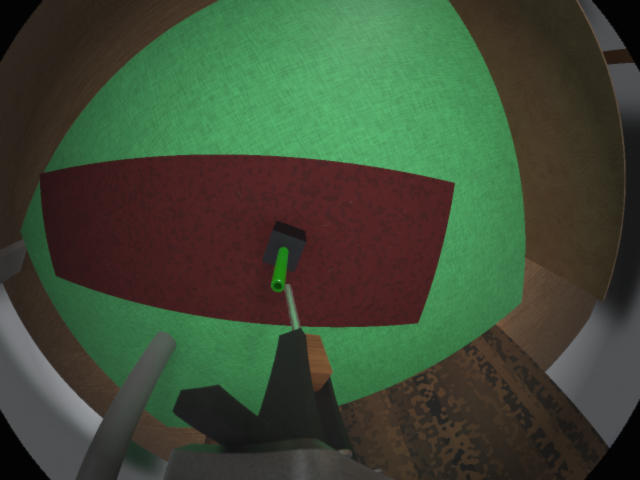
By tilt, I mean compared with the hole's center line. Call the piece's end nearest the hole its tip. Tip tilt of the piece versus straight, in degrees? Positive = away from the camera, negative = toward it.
-2°

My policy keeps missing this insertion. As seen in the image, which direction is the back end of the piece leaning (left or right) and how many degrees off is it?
Right, 9 degrees

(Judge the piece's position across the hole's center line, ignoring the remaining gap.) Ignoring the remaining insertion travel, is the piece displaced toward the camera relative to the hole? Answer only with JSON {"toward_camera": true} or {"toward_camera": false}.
{"toward_camera": true}

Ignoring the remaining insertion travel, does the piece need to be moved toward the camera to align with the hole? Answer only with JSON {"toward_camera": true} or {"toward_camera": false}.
{"toward_camera": false}

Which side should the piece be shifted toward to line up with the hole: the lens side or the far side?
the far side

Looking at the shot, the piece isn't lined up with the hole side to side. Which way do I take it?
Left

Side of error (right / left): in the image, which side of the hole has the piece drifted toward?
Right
